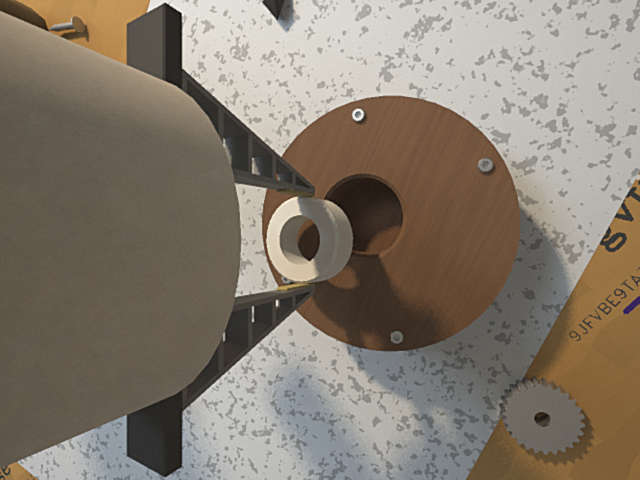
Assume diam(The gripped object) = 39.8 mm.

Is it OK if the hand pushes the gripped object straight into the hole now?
No. Tilt the gripped object's rear end 14.9° to the right and 3.3° toward the bottom of the picture, pivoting on its leading end. Shift the gripped object 20 mm to the right and 11 mm toward the top of the picture. Then slide it straight in.
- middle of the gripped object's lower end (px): (316, 239)
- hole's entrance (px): (361, 217)
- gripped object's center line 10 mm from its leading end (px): (304, 239)
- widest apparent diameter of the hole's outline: 81 px
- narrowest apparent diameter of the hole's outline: 79 px
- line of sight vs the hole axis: 9.9°
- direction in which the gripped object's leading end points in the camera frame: [0.52, 0.00, 0.85]

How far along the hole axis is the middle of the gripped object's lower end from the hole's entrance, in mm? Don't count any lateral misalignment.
Unclear from nearly end-on: roughly 6 to 25 mm. A side view would settle it.
